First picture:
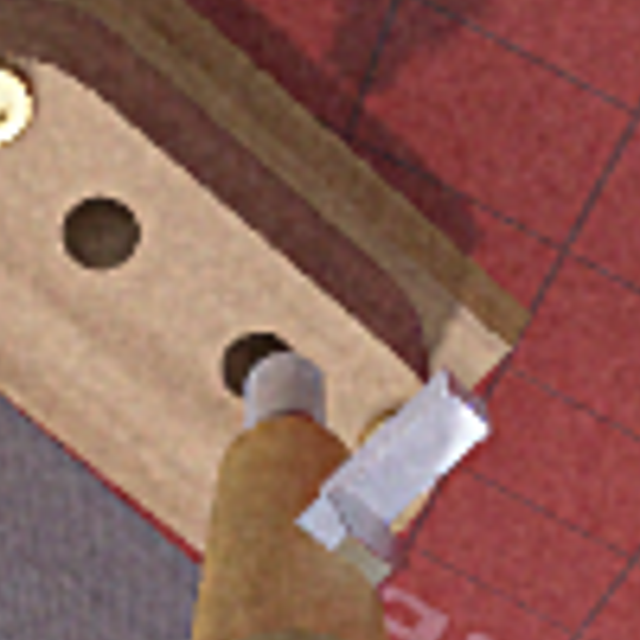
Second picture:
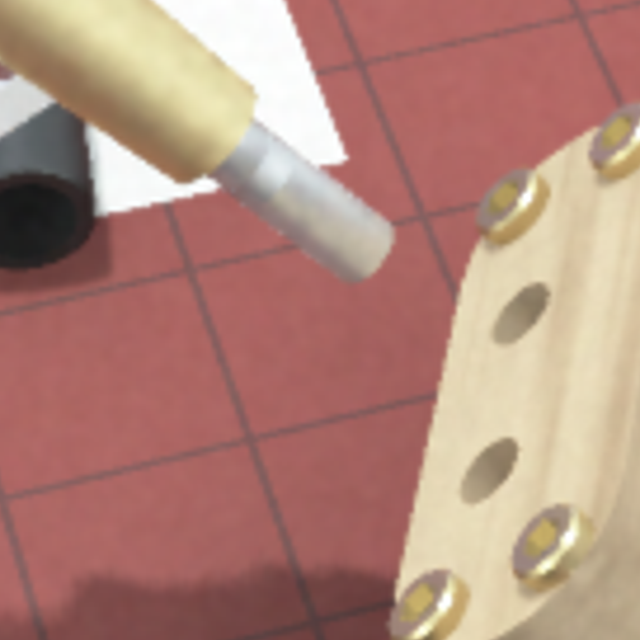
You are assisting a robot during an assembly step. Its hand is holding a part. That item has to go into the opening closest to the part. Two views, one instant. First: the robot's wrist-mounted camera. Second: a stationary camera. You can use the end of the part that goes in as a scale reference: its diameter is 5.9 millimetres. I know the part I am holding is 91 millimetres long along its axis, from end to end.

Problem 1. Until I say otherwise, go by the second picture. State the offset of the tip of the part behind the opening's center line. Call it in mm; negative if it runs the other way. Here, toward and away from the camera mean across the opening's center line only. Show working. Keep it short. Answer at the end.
The second picture: tip at (368, 254), opening at (520, 314)
The first picture: tip at (286, 388), opening at (259, 367)
Let g be the gap along the axis, d the offset away from the second picture's camera, and s the offset downward in the second picture
s ≈ 4.1 mm
In the second picture it looks 12.1 mm out along the axis: 0.89 g + 0.46 d = 12.1
In the first picture it looks 2.0 mm across the axis (right is positive): 1.0 d + 0.07 s = 2.0
Solving: g = 12.7 mm, d = 1.7 mm
Answer: +1.7

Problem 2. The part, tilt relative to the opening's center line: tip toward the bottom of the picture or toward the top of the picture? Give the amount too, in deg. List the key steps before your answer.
Tip at (368, 254)
30 mm back along its center line: (86, 35)
If it were straight, that would be at (94, 23)
The difference has a component of 14.3 px toward the bottom of the picture
At about 13.38 px/mm, that's 14.3 / 13.38 = 1.1 mm
Its back end leans asin(1.1 / 30) = 2° that way, so its tip points toward the top of the picture
Answer: 2° up

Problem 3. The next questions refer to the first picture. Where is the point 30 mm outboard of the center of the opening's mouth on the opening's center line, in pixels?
(260, 546)

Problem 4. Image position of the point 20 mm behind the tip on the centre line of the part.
(287, 503)

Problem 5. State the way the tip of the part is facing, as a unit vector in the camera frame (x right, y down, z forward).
[-0.12, -0.51, 0.85]

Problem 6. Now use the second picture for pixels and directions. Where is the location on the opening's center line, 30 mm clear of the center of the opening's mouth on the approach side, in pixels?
(255, 88)

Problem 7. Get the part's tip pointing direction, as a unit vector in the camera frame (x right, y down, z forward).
[0.66, 0.59, 0.47]

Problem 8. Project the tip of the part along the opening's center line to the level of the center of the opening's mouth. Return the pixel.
(479, 347)

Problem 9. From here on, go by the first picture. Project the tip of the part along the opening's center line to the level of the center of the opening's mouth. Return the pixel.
(284, 321)

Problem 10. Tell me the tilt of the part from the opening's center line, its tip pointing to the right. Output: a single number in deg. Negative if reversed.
+1

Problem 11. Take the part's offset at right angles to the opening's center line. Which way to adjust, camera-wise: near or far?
Far.

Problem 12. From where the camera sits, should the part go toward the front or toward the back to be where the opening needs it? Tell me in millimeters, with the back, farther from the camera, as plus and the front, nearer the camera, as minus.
+4.0 mm
